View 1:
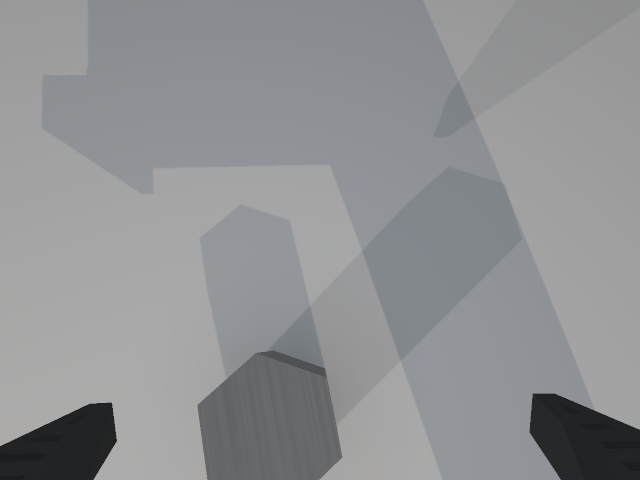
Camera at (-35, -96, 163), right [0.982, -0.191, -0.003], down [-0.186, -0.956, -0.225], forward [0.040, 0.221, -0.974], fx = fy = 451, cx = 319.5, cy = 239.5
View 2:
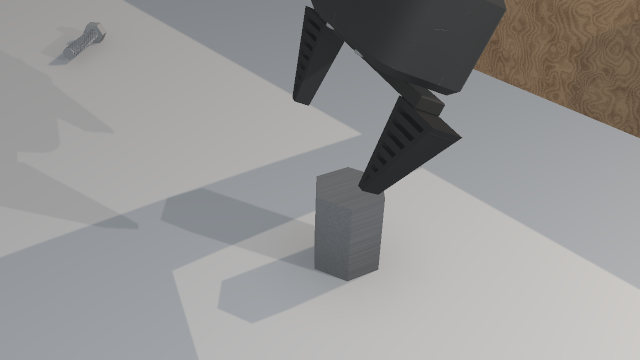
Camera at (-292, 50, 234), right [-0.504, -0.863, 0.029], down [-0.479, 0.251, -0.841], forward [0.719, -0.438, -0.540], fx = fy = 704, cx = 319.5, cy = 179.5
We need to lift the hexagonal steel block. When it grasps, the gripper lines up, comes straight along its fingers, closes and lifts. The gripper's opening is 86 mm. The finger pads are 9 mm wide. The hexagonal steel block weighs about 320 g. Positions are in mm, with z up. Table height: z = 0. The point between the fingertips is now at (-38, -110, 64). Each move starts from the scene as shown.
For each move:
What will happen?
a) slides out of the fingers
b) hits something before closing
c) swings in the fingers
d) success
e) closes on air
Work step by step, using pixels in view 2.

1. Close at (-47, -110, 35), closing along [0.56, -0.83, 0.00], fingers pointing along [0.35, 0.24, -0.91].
Open fingertips: (299, 246) and (369, 160)
Their height above the table: 35 mm
Way in: clear.
The fingers overlap it by 12 mm from their tips.
Width at the pads: 33 mm
Once gripped, the pads press on it head-on.
Weight: about 320 g
Center of mass: (347, 223)
The pads can hold that.
Answer: d

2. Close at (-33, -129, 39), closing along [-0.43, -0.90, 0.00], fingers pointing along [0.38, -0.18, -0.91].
Open fingertips: (272, 173) and (435, 169)
Their height above the table: 39 mm
Way in: clear.
The fingers overlap it by 8 mm from their tips.
They meet a corner or a slope.
That's too steep for friction to hold.
Answer: a
